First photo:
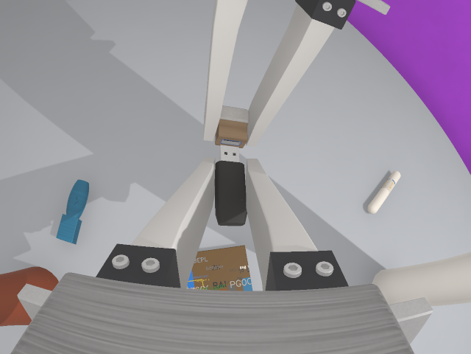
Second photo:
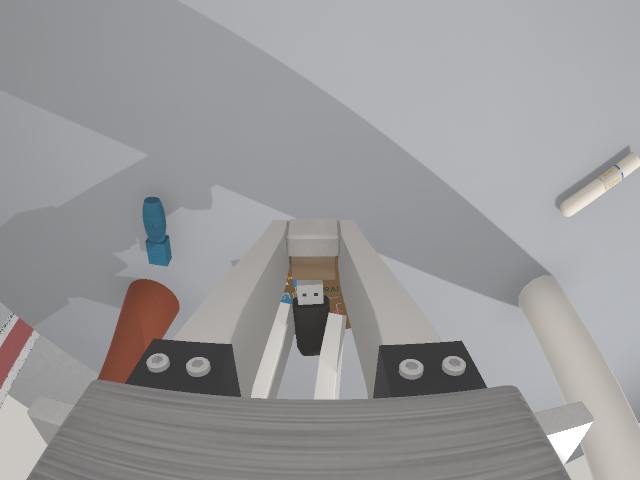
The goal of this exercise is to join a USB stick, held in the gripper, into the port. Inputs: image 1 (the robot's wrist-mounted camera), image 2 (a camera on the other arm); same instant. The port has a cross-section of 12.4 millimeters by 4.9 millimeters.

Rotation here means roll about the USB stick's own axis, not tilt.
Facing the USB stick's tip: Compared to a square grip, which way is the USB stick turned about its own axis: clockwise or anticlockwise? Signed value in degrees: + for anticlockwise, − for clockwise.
18
